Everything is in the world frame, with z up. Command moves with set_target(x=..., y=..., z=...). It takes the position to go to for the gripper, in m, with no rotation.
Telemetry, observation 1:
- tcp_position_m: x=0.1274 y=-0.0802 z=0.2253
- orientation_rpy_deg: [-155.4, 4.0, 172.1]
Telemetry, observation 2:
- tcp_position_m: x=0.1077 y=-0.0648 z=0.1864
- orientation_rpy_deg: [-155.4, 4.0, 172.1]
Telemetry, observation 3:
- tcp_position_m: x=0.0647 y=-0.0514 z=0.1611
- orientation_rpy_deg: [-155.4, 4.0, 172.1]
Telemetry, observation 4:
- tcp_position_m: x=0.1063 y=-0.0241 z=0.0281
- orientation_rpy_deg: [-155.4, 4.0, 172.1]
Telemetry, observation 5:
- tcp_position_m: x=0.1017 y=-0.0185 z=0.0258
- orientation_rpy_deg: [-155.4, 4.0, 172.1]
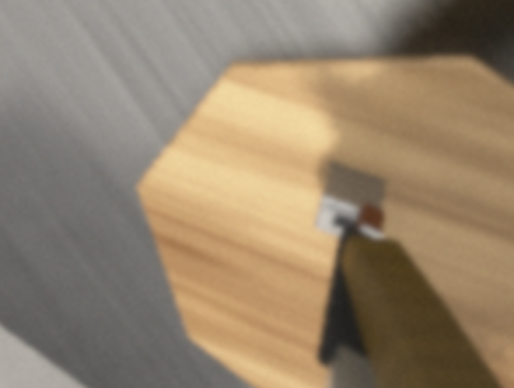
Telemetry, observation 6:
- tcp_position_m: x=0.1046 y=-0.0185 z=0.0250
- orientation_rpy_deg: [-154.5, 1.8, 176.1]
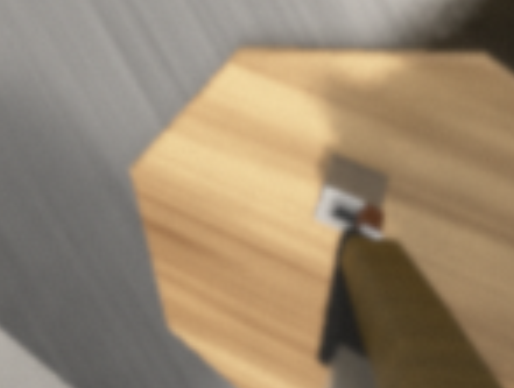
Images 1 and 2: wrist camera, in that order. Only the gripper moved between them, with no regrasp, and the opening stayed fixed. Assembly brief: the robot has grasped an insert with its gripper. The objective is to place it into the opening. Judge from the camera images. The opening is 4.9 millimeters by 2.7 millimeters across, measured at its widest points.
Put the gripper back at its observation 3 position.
set_target(x=0.0647, y=-0.0514, z=0.1611)
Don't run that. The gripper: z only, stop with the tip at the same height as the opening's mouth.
set_target(x=0.1046, y=-0.0185, z=0.0248)
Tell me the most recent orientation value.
[-154.5, 1.8, 176.1]
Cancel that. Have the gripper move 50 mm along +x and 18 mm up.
set_target(x=0.1546, y=-0.0185, z=0.0430)
